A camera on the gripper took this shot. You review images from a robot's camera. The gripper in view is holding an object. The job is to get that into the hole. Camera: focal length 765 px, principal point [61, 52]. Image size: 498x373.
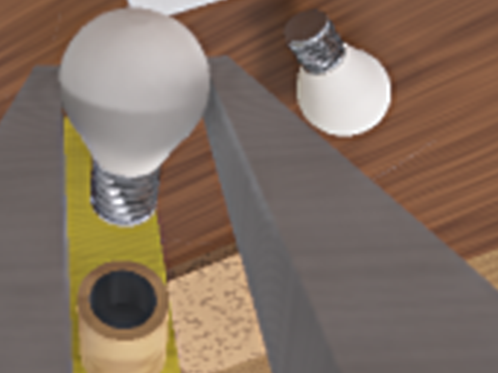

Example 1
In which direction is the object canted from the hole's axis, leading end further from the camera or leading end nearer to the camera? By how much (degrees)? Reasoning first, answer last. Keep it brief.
If it were straight, the object would be seen about 40° from end-on
It's seen about 45° from end-on
Its tail end leans 45 - 40 = 5° further from the camera, so its leading end points nearer to the camera
Answer: Nearer, 5°

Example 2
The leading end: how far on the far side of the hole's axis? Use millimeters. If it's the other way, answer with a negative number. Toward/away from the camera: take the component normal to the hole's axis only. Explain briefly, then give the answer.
Leading end at [123, 202], hole at [123, 298]
Gap along the axis ≈ 29.6 mm
Pushed straight in, it lands at [122, 300]
Its miss has a component of 1.2 px nearer to the camera
Scale that way ≈ 4.4 px/mm
Offset = 1.2 / 4.4 = 0.3 mm
Answer: -0.3

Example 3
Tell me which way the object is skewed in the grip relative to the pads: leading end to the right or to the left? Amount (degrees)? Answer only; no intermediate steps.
Left, 4°

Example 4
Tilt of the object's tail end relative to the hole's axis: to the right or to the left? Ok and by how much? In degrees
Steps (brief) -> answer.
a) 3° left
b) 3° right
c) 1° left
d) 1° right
Leading end at [123, 202]
30 mm back along its center line: [135, 62]
If it were straight, that would be at [123, 71]
The difference has a component of 12.2 px to the right
At about 6.61 px/mm, that's 12.2 / 6.61 = 1.8 mm
Its tail end leans asin(1.8 / 30) = 3° that way, so its leading end points to the left
Answer: b

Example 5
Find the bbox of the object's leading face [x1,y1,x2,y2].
[90, 179, 156, 226]

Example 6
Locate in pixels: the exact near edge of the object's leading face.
[123, 226]

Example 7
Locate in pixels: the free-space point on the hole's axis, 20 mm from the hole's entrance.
[123, 235]

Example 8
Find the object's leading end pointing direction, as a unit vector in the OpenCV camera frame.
[-0.02, 0.83, 0.56]

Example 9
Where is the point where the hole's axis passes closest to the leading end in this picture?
[123, 201]
